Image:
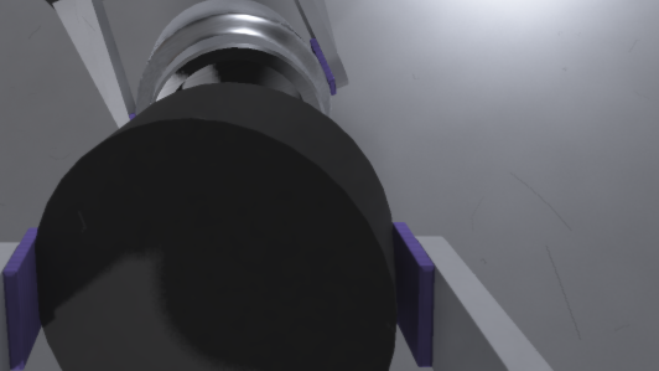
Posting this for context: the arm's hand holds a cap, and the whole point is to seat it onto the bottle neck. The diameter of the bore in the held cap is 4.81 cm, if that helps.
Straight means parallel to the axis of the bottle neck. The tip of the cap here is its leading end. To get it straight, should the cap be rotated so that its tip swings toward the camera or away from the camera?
Toward the camera
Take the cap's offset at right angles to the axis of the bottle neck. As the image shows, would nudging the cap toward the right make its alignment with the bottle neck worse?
No
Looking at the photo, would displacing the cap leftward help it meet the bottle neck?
No
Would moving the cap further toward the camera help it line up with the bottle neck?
No
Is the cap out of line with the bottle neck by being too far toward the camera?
Yes
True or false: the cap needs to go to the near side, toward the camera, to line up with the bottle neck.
False
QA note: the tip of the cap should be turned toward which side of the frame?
Left
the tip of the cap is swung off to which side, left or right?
right
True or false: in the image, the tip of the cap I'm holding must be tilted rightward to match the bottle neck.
False
